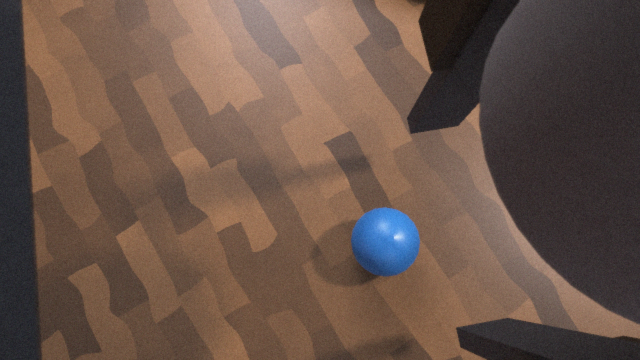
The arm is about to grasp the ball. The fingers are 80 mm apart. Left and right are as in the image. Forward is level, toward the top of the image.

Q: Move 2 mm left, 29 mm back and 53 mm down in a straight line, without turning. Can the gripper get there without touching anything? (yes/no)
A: no
